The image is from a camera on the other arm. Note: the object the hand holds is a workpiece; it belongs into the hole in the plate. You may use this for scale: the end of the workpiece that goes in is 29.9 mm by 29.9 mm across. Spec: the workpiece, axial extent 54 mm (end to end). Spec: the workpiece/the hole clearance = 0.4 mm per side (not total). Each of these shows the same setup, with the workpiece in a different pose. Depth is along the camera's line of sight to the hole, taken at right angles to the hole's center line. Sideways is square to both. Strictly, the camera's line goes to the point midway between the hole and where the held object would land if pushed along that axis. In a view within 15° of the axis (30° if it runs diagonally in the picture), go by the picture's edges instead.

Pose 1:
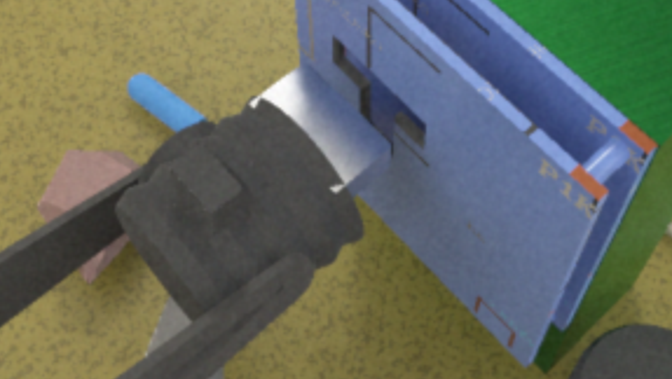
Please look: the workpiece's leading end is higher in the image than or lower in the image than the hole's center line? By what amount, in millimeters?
0.3 mm higher

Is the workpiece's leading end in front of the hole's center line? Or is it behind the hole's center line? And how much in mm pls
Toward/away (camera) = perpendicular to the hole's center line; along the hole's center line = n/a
0.2 mm in front

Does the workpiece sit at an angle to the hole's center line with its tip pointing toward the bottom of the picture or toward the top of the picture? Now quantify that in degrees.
0°

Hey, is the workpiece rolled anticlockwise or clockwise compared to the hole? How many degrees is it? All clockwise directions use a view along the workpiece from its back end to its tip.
0°

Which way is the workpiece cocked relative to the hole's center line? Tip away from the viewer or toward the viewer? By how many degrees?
0°
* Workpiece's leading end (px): (349,132)

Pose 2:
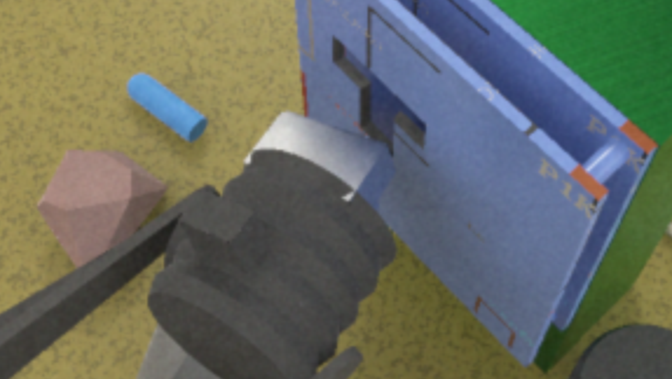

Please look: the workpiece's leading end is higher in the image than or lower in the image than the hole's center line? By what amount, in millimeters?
5.9 mm lower

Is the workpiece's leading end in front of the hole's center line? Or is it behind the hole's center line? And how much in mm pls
4.6 mm behind

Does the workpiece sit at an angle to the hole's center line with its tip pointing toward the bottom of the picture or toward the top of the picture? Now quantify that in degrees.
14° up

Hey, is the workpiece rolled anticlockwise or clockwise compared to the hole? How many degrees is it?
19° anticlockwise

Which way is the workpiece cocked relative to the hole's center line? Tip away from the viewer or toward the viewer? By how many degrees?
10° away
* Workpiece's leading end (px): (350,164)

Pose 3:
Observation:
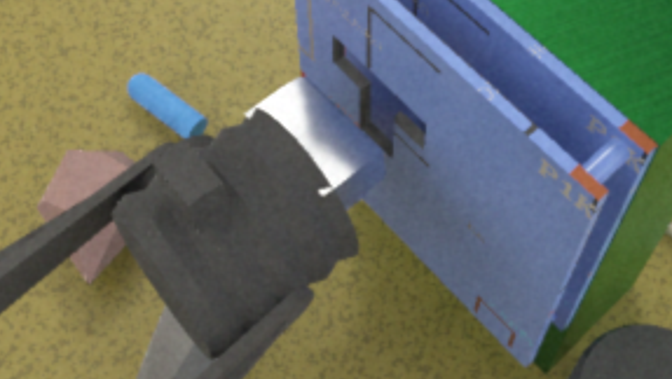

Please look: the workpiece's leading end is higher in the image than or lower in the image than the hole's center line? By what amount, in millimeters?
2.6 mm lower

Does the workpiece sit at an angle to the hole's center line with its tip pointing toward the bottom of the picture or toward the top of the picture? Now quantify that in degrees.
2° down

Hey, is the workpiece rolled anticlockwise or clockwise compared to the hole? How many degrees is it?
10° anticlockwise

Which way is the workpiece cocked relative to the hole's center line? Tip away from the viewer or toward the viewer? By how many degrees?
1° toward
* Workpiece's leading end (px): (350,147)

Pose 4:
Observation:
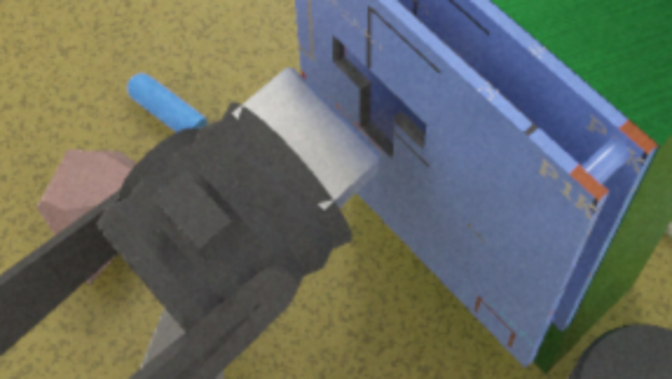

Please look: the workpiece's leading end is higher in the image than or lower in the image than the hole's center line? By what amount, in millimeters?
2.4 mm higher

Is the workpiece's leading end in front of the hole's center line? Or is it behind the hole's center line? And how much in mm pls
5.5 mm in front

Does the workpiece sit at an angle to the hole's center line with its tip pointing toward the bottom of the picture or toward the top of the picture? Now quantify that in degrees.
3° up

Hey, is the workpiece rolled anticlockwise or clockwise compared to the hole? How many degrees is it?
7° clockwise

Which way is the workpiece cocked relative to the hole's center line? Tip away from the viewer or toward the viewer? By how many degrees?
4° toward
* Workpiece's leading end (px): (335,132)

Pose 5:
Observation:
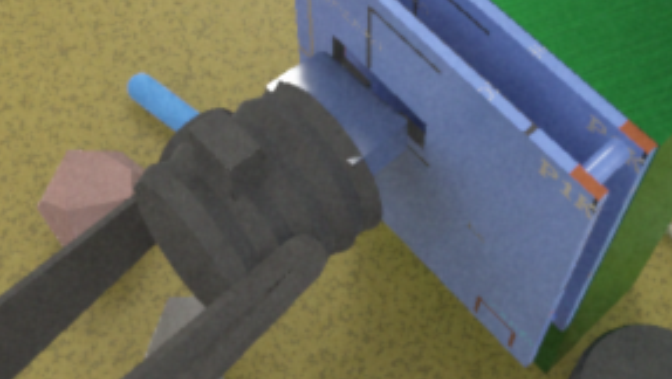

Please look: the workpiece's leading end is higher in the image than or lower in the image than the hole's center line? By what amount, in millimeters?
0.3 mm lower

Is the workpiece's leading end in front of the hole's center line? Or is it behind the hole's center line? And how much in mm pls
0.2 mm behind

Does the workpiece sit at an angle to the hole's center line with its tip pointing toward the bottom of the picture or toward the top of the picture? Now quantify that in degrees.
2° down

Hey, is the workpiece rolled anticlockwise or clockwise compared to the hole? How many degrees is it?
7° anticlockwise

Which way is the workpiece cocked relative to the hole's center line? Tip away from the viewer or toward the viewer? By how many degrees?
4° away
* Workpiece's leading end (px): (366,121)

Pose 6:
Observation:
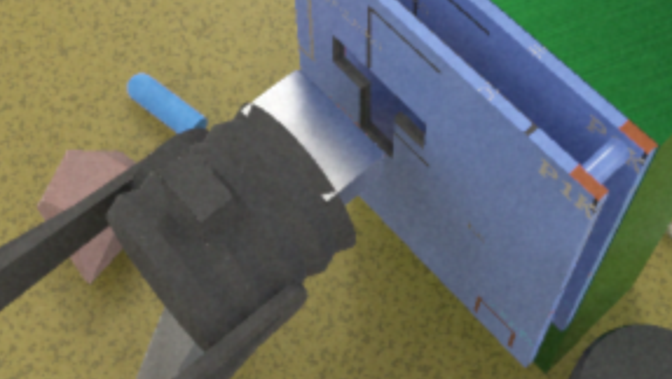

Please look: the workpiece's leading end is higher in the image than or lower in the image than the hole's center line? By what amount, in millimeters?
0.0 mm

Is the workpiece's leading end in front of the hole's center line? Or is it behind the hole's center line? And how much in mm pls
0.0 mm

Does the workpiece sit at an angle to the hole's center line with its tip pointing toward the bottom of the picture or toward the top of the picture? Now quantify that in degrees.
0°

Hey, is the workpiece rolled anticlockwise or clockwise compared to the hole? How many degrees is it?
0°

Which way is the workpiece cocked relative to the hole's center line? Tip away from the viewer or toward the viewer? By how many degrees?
0°
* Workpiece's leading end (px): (342,139)

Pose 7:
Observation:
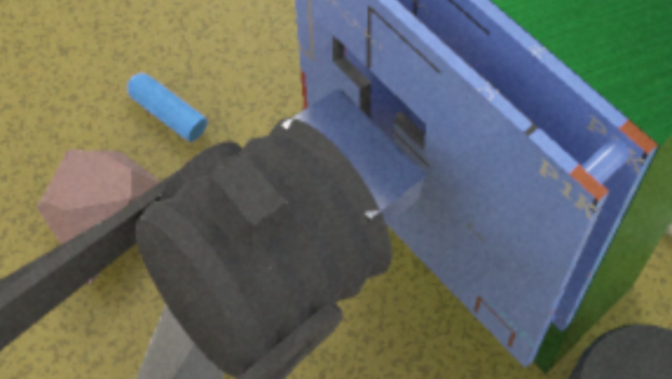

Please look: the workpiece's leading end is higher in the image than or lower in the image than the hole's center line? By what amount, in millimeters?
9.5 mm lower

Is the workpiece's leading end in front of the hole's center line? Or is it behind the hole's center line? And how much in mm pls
3.4 mm in front

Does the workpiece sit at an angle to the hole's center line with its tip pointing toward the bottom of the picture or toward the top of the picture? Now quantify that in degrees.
3° down

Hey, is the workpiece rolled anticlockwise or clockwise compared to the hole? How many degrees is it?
0°

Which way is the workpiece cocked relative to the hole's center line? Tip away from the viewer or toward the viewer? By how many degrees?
8° away
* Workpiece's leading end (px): (375,164)

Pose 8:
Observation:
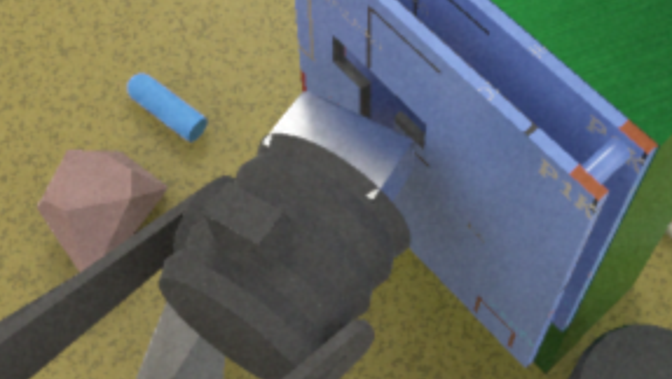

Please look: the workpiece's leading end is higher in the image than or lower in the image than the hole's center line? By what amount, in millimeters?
5.3 mm lower

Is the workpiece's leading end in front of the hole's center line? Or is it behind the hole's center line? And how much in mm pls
2.1 mm in front

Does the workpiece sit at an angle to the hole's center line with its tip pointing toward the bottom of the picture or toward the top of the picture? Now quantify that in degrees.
14° up

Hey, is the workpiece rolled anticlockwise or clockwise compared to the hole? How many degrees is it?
10° anticlockwise

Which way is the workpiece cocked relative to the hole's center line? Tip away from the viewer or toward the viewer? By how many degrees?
7° away
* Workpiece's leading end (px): (367,148)
